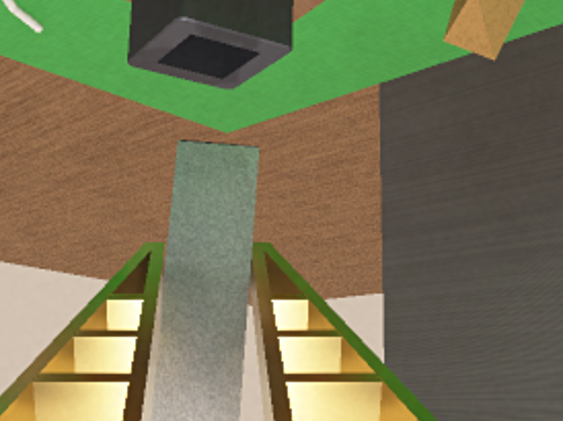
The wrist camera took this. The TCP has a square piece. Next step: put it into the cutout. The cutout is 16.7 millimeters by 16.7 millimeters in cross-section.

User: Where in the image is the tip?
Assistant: (218, 154)
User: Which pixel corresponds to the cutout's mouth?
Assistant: (207, 57)
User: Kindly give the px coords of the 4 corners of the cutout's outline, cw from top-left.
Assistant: (156, 62), (190, 34), (261, 53), (222, 79)
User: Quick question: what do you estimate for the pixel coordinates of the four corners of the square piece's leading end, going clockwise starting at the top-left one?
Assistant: (180, 139), (256, 145), (252, 169), (182, 163)
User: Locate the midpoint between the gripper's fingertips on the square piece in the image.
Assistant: (207, 260)
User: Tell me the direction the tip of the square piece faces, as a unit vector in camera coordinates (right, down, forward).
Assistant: [0.09, -0.95, 0.29]
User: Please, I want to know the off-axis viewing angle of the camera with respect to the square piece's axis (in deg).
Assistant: 71°
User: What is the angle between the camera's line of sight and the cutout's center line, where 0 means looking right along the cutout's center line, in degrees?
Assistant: 66°
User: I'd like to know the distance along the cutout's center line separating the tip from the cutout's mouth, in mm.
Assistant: 21.3 mm
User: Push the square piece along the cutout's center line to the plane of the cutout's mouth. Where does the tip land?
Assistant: (221, 61)
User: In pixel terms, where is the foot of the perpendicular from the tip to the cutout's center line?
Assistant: (203, 151)
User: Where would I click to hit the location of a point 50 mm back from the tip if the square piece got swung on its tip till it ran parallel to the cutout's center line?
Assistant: (208, 400)
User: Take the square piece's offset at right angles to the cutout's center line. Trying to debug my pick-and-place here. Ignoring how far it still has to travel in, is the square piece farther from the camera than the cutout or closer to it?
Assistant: Farther
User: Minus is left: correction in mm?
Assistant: -3.1 mm
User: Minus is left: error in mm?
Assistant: 3.1 mm
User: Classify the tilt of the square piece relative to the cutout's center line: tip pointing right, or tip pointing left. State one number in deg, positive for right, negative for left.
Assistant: 3
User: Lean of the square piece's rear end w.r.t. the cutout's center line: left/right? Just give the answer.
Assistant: left
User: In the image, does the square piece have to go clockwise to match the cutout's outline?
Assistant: Yes.
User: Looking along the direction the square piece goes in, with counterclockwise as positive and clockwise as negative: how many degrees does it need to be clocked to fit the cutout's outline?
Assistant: -28°
